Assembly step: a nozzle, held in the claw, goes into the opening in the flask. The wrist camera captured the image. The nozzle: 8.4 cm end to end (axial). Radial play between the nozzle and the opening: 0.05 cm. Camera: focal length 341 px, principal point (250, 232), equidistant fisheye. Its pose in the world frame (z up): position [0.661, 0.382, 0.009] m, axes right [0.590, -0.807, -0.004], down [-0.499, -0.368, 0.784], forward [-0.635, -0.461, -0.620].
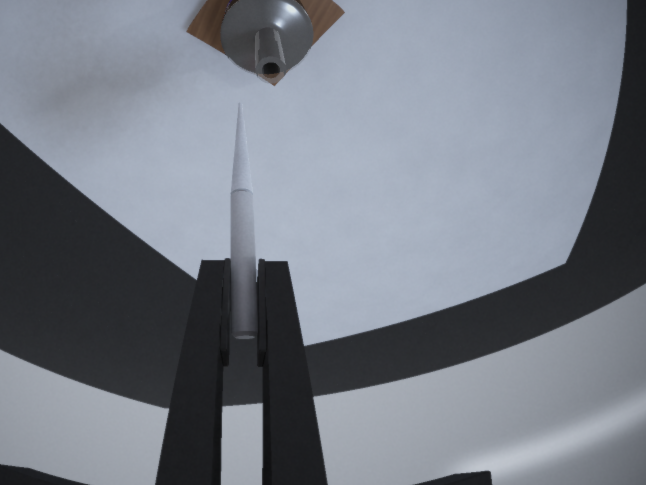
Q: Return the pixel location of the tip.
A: (240, 103)
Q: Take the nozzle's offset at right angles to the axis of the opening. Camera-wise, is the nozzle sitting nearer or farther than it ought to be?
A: farther
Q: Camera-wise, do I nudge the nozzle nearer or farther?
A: nearer
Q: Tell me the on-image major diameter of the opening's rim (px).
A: 18
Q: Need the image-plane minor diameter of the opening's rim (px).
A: 16
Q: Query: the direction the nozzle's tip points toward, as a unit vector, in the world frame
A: [0.13, 0.14, -0.98]
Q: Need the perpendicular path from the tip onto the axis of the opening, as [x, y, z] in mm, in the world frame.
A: [9.4, -8.4, 0.0]
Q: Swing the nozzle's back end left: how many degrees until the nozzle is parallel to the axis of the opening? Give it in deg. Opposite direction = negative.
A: 2
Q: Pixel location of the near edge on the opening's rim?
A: (270, 62)
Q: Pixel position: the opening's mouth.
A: (270, 70)
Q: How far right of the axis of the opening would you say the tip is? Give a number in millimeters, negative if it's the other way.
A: -12.4
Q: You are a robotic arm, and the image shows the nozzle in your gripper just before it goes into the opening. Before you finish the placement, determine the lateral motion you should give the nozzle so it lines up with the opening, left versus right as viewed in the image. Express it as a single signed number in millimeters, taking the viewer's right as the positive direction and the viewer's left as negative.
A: +12.4 mm
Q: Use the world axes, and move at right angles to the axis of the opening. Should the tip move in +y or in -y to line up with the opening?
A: -y
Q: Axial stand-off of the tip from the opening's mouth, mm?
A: 24.9 mm
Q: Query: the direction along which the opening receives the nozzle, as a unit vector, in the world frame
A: [0.00, 0.00, -1.00]
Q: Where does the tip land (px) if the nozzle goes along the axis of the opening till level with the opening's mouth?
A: (242, 75)
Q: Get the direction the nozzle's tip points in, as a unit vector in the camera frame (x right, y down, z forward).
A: [-0.03, -0.88, 0.46]
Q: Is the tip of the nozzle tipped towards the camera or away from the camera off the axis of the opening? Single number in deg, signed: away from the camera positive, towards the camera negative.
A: -11
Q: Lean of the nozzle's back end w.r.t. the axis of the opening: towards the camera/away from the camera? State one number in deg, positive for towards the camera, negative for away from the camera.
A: -11
